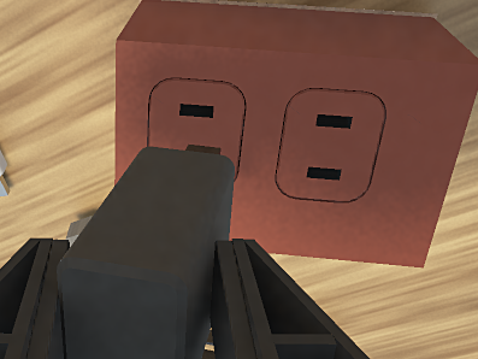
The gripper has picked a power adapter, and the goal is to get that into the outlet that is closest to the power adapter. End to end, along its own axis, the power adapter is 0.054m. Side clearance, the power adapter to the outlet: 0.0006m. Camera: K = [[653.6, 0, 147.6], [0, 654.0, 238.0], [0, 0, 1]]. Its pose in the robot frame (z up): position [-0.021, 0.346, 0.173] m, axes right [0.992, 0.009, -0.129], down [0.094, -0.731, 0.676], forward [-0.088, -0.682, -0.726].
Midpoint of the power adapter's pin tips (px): [203, 178]
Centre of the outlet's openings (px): [194, 137]
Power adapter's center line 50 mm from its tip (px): [129, 334]
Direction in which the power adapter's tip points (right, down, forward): [0.27, -0.49, 0.83]
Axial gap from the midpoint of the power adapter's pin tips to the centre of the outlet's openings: 24 mm
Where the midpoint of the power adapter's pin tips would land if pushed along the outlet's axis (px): [208, 133]
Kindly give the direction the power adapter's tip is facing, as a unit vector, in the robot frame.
[0.15, -0.20, -0.97]
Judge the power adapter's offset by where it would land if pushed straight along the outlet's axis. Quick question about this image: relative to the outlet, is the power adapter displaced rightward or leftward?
It's displaced rightward.
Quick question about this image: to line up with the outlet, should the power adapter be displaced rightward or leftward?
It should be displaced leftward.
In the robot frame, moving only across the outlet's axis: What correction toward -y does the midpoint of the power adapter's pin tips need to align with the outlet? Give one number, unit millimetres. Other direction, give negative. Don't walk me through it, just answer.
+1
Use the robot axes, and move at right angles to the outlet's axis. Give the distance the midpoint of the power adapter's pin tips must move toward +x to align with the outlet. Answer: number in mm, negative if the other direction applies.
-3
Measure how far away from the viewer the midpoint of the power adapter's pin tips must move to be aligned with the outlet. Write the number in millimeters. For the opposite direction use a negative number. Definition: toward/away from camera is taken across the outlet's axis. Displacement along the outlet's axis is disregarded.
+1
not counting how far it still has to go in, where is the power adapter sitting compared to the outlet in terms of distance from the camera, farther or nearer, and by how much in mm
nearer, 1 mm
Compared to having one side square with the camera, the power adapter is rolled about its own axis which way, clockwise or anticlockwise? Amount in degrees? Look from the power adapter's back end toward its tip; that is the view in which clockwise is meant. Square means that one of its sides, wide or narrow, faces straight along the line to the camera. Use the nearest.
Anticlockwise, 20°
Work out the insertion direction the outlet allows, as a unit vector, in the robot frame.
[0.00, -0.20, -0.98]
